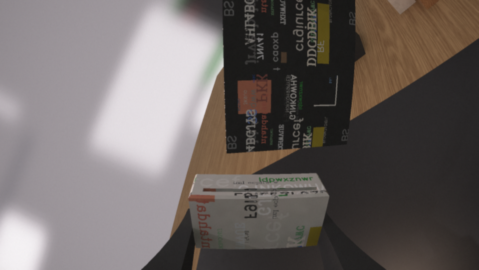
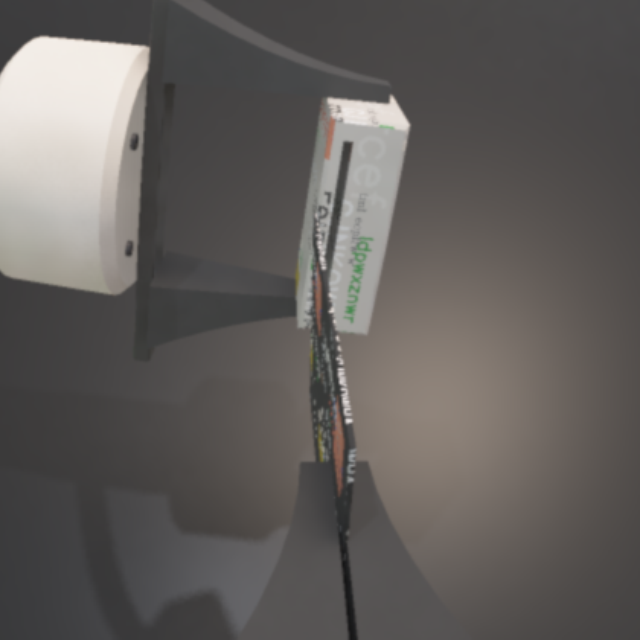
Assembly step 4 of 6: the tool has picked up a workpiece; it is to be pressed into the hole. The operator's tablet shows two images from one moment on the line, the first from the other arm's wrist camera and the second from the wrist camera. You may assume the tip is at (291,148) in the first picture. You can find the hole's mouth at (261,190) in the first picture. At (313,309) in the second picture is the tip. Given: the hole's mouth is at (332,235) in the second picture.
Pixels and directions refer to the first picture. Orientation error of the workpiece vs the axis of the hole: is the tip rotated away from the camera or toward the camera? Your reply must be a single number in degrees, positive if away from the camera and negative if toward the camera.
-1
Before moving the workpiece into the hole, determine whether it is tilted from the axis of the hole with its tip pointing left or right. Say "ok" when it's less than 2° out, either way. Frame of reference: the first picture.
ok
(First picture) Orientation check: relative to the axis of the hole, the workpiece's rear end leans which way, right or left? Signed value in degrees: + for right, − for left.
-1
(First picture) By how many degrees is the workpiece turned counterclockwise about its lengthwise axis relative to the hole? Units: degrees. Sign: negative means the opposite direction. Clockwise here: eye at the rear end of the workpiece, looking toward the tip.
7
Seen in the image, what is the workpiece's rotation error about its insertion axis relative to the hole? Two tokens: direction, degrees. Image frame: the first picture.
anticlockwise 7
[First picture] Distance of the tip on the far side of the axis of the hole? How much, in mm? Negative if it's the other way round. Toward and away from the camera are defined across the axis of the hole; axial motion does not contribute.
-3.0
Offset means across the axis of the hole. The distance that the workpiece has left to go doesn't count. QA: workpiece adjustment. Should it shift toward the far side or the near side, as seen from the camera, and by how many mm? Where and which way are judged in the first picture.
Far side, 3.0 mm
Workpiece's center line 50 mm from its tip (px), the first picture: (295,24)
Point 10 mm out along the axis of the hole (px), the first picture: (262,171)
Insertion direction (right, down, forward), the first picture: [0.00, 0.93, 0.36]
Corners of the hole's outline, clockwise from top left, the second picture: (343,140), (353,141), (322,319), (313,318)
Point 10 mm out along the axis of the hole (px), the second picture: (335,250)
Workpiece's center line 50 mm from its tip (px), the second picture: (327,433)
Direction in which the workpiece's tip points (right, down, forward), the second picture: [0.00, -0.40, 0.92]
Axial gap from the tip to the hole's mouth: 23.7 mm
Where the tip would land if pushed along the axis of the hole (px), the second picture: (309,267)
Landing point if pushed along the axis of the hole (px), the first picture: (286,195)
